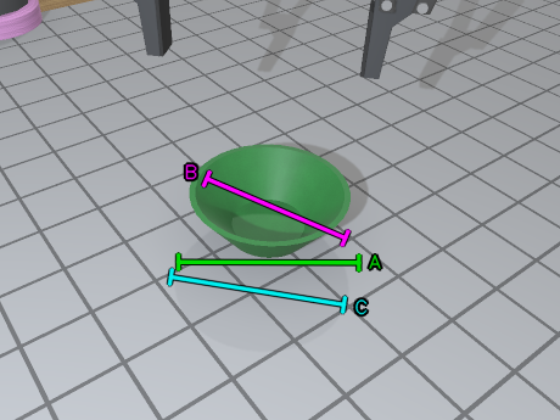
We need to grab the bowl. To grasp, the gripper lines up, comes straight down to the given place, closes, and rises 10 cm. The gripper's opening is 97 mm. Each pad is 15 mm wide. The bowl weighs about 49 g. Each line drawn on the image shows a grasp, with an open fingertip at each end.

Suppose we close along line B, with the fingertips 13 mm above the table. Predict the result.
It's held firmly, and lifts cleanly.
